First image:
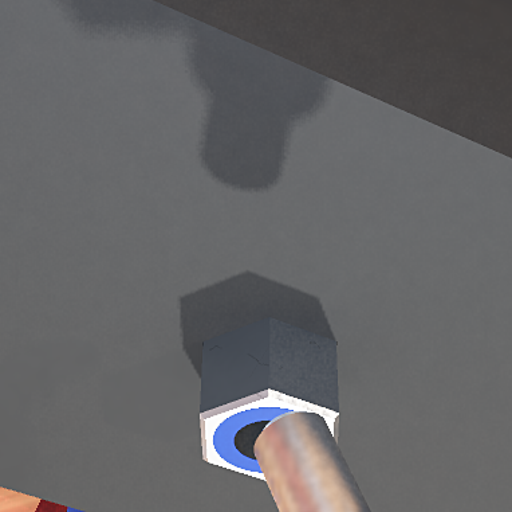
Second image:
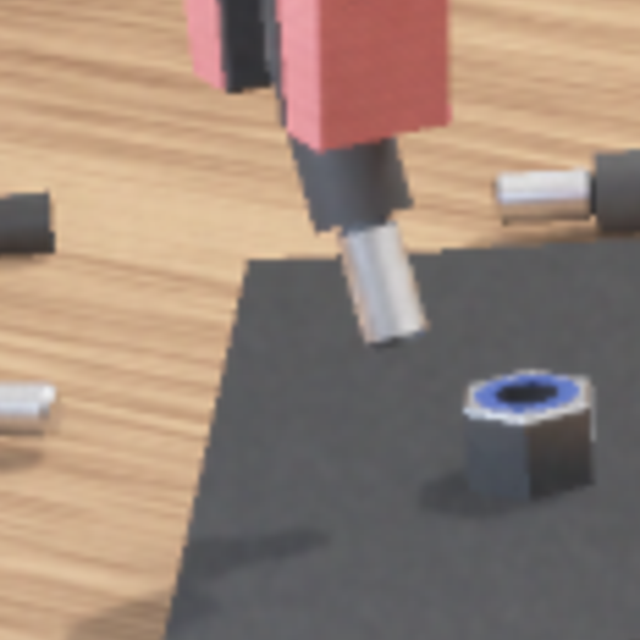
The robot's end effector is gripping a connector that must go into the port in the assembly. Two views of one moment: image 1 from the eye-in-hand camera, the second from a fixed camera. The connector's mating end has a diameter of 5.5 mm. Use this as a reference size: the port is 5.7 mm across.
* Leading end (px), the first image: (286, 429)
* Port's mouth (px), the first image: (269, 440)
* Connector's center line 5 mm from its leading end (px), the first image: (312, 485)
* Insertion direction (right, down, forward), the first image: [0.00, -0.69, 0.72]
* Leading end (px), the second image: (398, 344)
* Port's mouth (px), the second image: (527, 394)
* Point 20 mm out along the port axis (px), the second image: (511, 174)
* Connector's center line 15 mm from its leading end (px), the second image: (352, 175)
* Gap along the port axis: 6.8 mm
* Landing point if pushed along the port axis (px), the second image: (404, 418)
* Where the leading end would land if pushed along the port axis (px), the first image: (286, 353)

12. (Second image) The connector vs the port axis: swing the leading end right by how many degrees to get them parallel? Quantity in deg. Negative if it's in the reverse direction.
-11

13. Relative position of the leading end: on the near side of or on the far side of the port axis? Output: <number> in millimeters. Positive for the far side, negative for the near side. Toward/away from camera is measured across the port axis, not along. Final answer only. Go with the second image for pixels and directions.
-3.7

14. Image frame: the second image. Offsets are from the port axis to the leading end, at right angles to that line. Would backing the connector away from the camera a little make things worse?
No

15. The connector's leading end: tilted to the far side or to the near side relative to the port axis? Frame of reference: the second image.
Near side

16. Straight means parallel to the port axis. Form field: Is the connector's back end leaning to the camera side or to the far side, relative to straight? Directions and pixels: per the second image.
The back end leans 18° to the far side.
